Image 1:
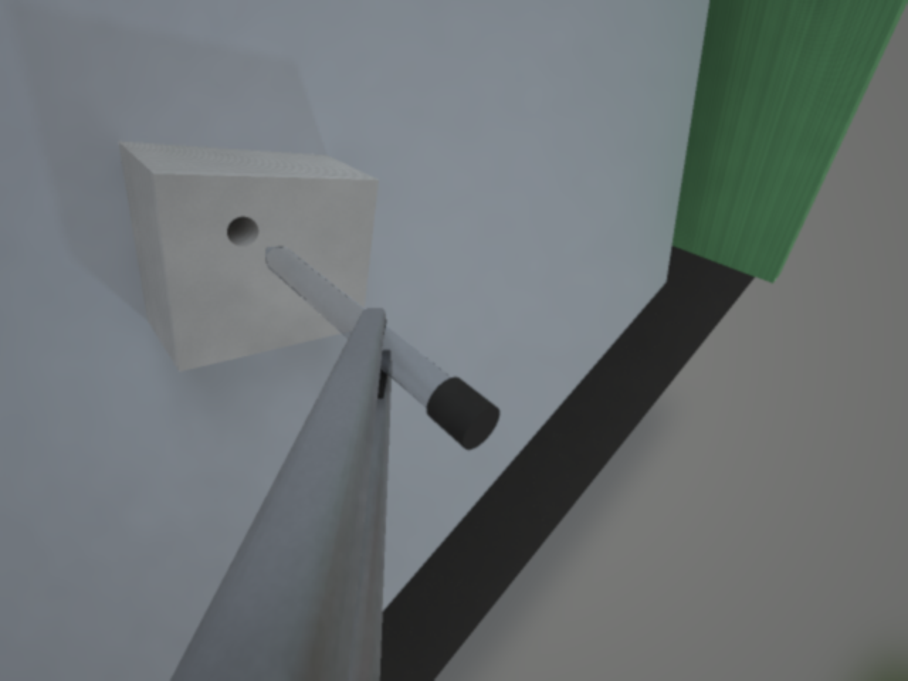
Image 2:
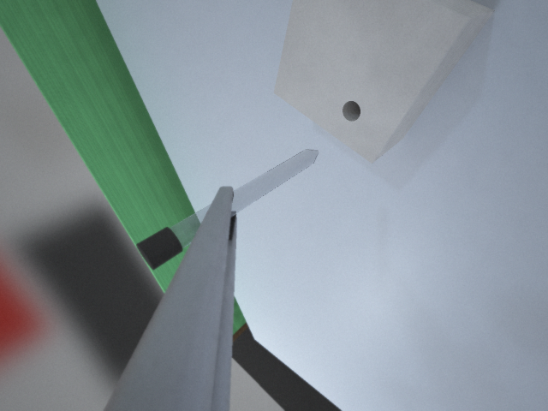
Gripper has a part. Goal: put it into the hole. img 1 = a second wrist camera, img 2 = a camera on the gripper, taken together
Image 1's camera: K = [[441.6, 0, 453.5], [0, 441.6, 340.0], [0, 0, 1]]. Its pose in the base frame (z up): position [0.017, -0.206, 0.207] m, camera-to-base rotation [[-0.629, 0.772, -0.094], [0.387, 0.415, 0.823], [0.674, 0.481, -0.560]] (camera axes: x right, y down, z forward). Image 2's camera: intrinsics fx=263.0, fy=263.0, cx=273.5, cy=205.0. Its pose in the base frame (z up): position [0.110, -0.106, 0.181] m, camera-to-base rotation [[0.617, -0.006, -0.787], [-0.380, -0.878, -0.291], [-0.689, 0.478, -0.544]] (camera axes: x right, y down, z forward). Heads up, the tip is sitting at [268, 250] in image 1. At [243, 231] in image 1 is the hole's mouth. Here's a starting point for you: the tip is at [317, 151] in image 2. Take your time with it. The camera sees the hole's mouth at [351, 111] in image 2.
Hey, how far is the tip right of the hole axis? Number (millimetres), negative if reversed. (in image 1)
-4.4
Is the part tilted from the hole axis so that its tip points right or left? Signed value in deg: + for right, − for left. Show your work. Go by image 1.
Tip at [268, 250]
50 mm back along its center line: [359, 326]
If it were straight, that would be at [359, 326]
The difference has a component of 0.0 px right
At about 3.93 px/mm, that's 0.0 / 3.93 = 0.0 mm
Its back end leans asin(0.0 / 50) = 0° that way
Answer: 0
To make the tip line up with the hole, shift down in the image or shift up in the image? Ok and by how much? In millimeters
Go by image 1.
9.1 mm down
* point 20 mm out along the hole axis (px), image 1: [266, 251]
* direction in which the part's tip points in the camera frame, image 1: [-0.67, -0.48, 0.56]
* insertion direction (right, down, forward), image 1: [-0.67, -0.48, 0.56]
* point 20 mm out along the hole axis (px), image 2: [331, 122]
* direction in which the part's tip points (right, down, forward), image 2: [0.69, -0.48, 0.54]
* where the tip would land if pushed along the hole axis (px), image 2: [354, 128]
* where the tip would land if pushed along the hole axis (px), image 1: [222, 212]
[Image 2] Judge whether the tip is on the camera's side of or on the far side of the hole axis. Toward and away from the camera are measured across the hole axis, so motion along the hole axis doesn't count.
far side
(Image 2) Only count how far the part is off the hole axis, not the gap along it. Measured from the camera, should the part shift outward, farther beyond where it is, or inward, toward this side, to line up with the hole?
Inward
